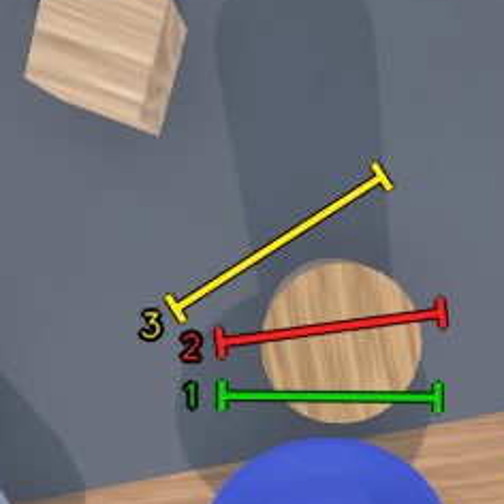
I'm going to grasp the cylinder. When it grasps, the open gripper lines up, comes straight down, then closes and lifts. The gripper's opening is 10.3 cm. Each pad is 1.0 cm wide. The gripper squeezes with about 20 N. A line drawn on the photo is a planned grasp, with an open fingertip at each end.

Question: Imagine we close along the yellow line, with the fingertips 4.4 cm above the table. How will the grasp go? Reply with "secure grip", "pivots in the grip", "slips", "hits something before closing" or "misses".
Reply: misses
